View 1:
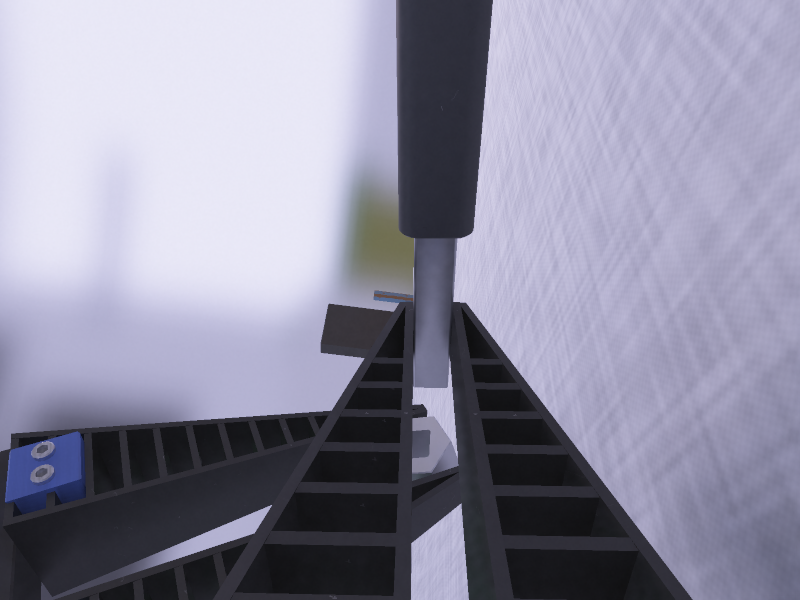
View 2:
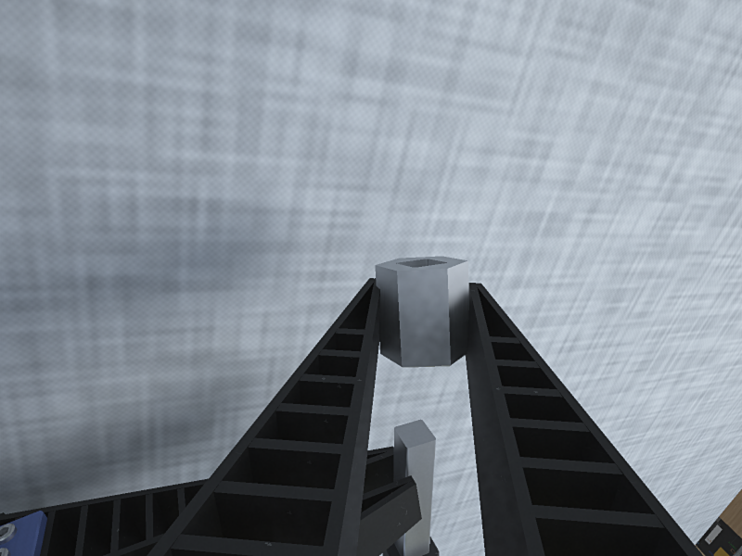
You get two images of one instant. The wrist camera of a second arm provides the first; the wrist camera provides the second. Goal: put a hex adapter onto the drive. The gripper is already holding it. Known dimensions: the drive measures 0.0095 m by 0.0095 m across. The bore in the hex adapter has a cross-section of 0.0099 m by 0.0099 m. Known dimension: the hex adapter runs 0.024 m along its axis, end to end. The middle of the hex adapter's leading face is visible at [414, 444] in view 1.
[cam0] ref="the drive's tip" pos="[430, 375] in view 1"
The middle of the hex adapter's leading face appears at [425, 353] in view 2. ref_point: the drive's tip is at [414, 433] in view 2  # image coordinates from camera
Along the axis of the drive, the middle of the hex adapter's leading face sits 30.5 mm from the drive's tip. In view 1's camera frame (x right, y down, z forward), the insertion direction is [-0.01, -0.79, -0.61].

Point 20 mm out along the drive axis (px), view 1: [428, 422]
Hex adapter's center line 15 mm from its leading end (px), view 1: [425, 470]
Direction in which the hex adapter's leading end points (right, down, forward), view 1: [-0.26, -0.73, -0.62]
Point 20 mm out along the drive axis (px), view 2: [416, 377]
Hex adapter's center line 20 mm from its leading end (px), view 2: [421, 278]
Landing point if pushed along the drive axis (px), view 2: [421, 442]
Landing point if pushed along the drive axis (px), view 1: [415, 375]
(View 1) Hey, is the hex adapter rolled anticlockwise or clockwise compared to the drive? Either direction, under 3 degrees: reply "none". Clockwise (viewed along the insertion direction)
Anticlockwise
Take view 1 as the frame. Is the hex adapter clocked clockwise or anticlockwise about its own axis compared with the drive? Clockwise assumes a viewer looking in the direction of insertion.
Anticlockwise
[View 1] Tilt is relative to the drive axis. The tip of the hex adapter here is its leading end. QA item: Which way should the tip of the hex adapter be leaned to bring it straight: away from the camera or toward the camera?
The tip should be leaned 3.2° away from the camera.
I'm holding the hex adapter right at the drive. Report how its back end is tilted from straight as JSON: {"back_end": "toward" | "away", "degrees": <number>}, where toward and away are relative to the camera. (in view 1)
{"back_end": "away", "degrees": 3.2}
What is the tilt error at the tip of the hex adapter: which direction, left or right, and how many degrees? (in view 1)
Left, 14.7°
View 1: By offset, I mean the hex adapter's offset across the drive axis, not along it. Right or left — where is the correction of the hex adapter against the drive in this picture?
Right
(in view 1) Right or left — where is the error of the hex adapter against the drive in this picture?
Left
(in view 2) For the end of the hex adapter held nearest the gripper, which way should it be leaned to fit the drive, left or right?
right
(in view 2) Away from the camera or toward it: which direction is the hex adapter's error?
Toward the camera.
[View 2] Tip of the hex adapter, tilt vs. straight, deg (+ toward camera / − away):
14.3°
